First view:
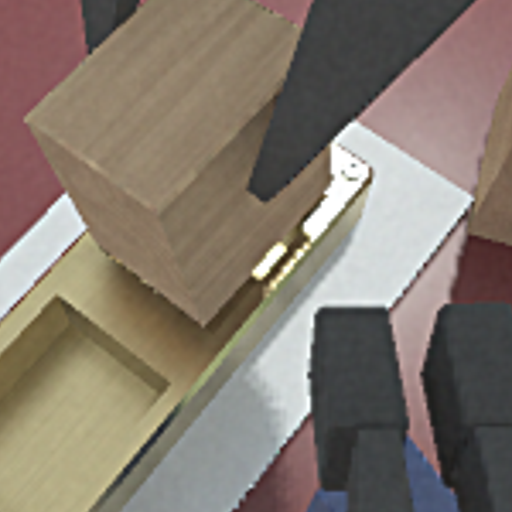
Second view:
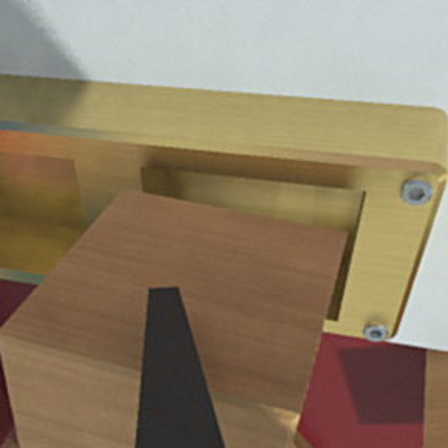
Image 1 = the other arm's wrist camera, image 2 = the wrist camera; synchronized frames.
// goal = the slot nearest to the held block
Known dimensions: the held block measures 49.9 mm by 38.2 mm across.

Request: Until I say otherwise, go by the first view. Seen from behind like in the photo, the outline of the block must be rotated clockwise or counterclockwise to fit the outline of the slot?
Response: counterclockwise
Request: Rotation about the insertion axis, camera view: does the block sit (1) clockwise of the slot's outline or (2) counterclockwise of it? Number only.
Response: 1
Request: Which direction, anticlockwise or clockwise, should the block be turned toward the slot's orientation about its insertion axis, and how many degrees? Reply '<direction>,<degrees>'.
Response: anticlockwise,3
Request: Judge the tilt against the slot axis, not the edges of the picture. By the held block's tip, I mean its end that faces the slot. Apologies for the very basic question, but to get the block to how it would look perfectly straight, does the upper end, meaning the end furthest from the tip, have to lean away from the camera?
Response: No
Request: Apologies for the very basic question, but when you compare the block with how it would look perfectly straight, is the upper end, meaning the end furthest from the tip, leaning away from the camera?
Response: Yes
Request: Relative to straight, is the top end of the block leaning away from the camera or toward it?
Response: It leans 3 degrees away from the camera.
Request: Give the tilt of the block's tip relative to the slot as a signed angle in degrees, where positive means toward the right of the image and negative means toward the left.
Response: +8°
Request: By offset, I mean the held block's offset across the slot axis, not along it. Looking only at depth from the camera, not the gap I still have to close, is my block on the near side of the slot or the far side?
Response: It's on the near side.
